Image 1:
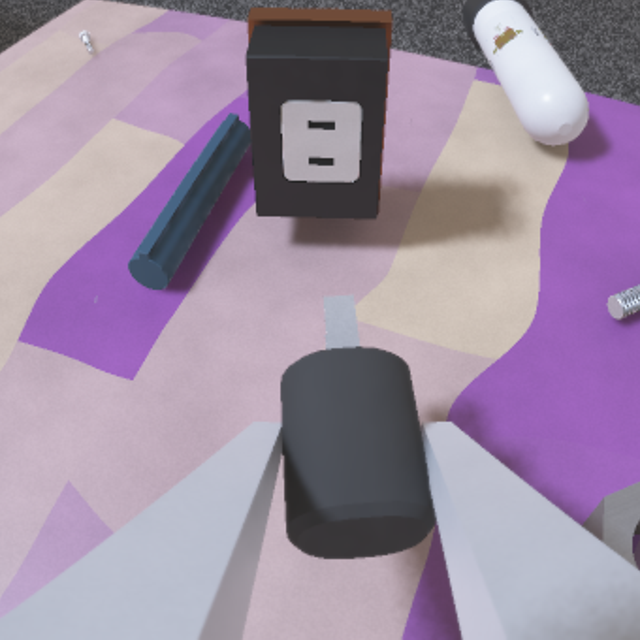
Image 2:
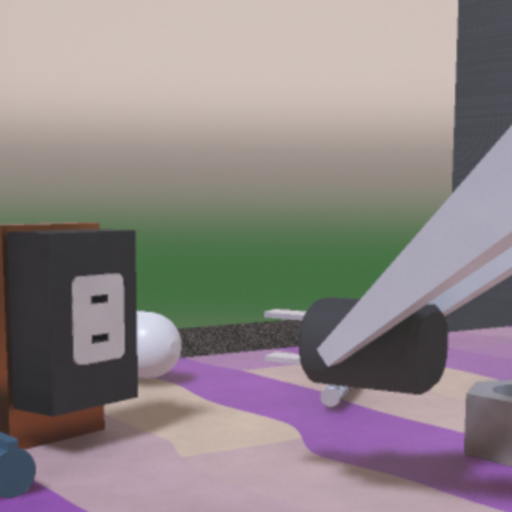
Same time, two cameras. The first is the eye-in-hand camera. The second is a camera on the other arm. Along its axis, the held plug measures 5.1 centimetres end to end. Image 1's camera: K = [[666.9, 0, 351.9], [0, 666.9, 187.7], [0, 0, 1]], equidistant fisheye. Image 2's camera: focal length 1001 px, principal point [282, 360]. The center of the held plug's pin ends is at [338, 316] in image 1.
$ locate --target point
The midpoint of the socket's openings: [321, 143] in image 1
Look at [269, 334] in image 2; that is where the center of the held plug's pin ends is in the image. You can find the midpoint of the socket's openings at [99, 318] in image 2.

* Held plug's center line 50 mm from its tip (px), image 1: [362, 535]
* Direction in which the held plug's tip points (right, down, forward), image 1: [-0.09, -0.63, 0.77]
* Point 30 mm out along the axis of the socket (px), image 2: [169, 326]
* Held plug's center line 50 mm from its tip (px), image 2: [429, 349]
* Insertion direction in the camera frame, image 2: [-0.81, -0.10, 0.58]
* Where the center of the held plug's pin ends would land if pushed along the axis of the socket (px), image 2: [113, 317]
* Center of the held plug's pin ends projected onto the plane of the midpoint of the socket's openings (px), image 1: [342, 144]

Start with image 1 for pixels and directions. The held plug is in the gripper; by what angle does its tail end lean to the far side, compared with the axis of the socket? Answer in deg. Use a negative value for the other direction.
-0.1

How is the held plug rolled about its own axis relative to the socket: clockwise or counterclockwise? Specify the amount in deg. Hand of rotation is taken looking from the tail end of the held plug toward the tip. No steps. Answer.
Counterclockwise, 1.8°

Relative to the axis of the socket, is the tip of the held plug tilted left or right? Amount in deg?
Left, 5.3°

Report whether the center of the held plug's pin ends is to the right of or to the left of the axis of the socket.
Right

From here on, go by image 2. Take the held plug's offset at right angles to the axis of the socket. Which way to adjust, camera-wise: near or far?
Near.

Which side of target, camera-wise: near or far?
Far.
